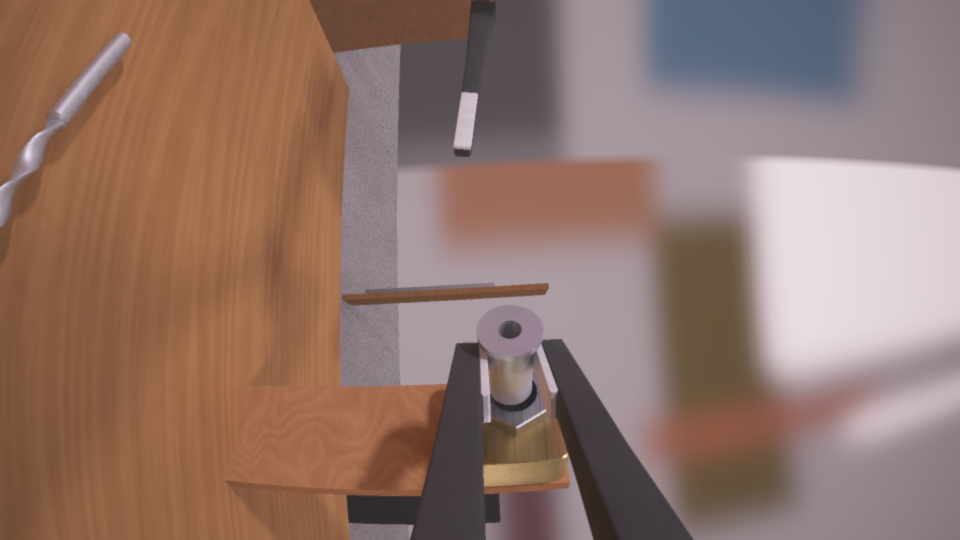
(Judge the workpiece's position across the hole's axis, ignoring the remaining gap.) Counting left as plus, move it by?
-0.9 mm
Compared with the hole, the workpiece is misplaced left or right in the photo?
Left
